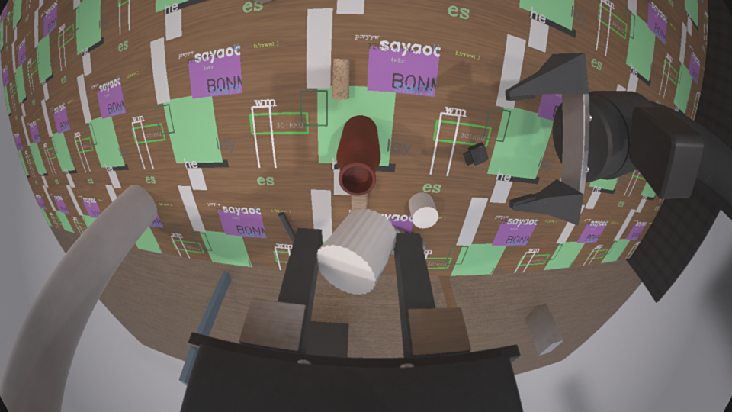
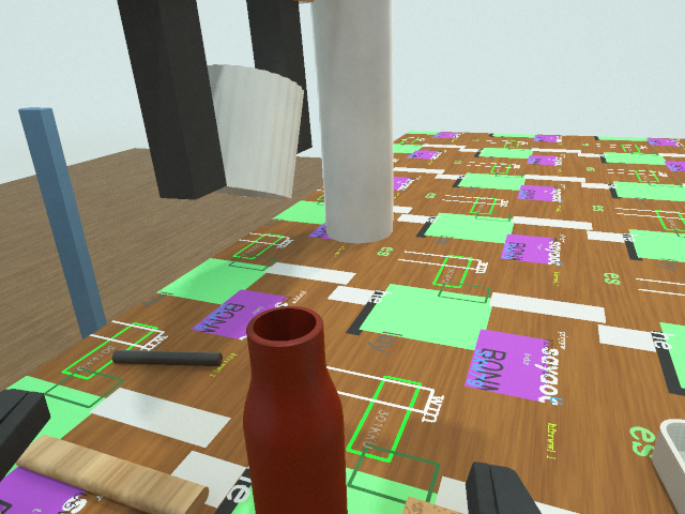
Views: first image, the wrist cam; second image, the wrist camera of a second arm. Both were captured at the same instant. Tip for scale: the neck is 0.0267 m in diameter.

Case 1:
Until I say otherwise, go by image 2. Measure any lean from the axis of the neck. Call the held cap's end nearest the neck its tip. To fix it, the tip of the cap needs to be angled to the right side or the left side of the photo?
It needs to be angled to the right side.
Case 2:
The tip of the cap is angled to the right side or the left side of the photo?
It is angled to the left side.
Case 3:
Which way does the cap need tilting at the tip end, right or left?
Right
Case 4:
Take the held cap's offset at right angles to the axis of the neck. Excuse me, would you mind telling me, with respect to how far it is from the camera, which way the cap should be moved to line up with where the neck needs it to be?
Farther from the camera
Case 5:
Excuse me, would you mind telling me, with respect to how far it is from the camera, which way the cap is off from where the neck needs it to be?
Too near the camera
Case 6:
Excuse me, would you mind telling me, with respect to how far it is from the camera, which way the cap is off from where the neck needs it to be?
Too near the camera
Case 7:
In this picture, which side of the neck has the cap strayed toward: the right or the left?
It has strayed toward the left.
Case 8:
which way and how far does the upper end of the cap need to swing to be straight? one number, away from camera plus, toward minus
-20°
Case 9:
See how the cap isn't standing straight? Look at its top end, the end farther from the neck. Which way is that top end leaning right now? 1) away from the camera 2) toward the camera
1
